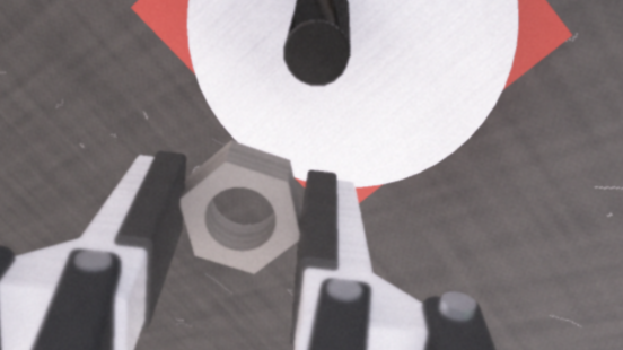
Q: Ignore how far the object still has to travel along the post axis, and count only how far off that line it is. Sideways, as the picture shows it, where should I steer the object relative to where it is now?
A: Further right
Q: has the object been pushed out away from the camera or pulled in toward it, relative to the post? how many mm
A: pushed out away from the camera, 28.0 mm
